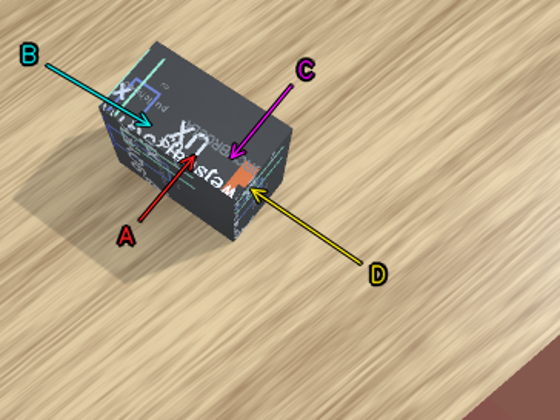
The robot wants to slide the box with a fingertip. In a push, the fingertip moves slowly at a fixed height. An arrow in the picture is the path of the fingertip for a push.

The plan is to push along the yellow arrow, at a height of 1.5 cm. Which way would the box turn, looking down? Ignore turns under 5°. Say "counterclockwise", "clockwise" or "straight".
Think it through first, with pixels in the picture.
The push goes from [360, 263] to [252, 189].
In the picture, it goes mostly left.
The center of mass is at [197, 146]. Projected to the push's height, it's at [197, 152].
The push's line passes through the center of mass.
Pushing left, through the center of mass, slides it with almost no turn.
Answer: straight
